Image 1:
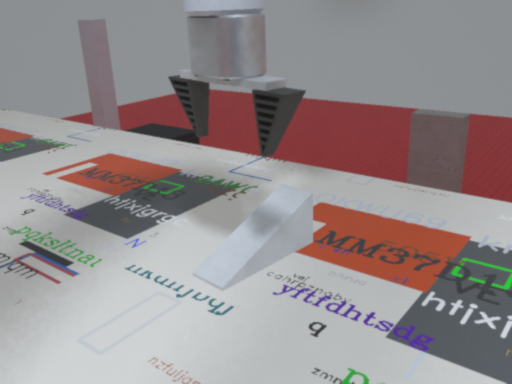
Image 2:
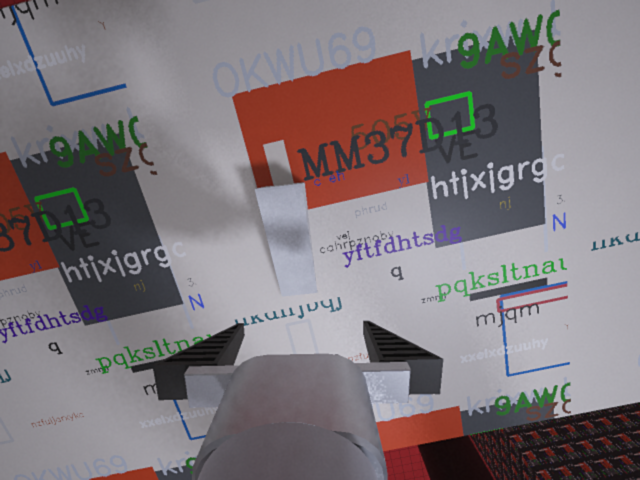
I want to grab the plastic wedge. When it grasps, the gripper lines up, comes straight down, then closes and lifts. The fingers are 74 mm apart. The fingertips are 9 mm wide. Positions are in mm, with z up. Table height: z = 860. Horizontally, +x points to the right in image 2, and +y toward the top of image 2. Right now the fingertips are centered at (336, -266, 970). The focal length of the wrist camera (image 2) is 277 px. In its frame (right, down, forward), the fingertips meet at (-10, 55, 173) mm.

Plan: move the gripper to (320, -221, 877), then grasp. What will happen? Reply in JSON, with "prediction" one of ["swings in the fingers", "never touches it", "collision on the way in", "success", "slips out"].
{"prediction": "success"}

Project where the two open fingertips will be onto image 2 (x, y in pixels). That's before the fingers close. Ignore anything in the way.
(249, 229) and (330, 228)

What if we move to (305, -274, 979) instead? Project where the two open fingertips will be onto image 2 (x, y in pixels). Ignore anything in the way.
(188, 349) and (312, 347)

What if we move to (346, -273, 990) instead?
(253, 358) and (385, 356)
